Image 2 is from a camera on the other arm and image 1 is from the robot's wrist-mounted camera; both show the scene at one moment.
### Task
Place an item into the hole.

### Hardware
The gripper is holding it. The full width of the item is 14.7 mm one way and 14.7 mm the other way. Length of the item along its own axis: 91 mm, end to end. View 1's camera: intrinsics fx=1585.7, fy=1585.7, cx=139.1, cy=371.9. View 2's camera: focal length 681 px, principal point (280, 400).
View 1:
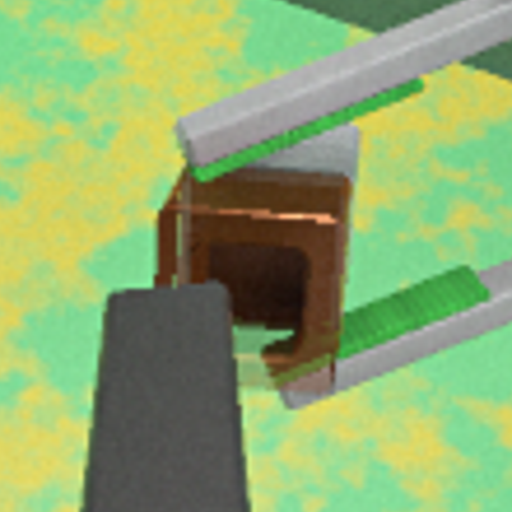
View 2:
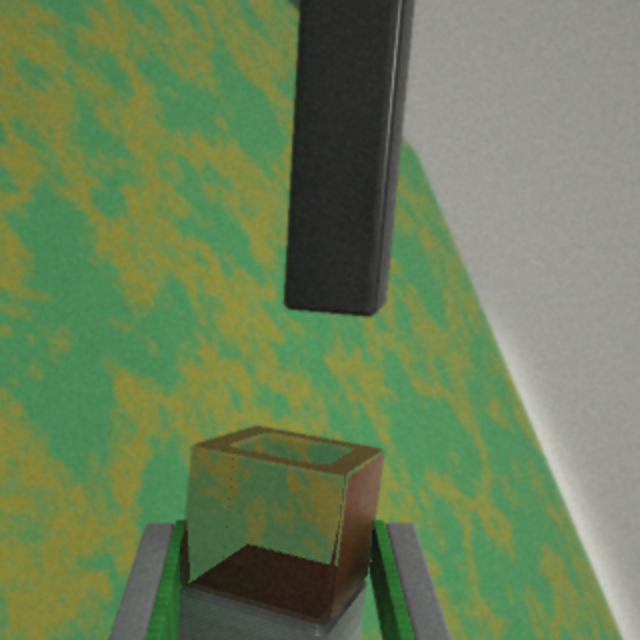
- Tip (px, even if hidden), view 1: (171, 342)
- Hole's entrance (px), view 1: (246, 302)
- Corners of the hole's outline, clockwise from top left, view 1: (191, 243), (307, 252), (299, 360), (187, 350)
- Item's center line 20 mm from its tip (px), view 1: (171, 410)
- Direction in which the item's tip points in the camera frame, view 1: [0.02, -0.38, 0.93]
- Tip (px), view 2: (336, 307)
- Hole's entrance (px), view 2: (293, 447)
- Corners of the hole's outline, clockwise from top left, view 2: (230, 445), (268, 432), (352, 448), (323, 464)
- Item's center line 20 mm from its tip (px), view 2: (345, 178)
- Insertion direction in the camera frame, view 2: [-0.11, 0.98, 0.14]
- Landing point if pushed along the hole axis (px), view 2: (320, 443)
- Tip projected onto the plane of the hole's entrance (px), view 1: (196, 282)
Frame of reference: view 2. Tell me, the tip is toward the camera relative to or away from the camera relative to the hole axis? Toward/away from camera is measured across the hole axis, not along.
Away
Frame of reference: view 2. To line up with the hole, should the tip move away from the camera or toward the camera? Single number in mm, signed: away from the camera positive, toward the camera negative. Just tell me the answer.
-5.7
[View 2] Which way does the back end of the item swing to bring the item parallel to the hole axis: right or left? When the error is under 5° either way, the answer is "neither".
neither
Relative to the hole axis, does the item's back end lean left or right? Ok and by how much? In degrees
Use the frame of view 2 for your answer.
Left, 3°
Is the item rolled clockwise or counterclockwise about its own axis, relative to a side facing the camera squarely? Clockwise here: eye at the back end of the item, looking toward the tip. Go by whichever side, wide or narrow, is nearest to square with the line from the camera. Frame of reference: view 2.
Clockwise
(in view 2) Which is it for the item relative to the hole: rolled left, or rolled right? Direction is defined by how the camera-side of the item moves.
Right
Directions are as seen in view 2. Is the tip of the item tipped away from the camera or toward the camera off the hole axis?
Away
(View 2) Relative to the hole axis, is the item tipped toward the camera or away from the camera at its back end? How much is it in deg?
Toward, 8°
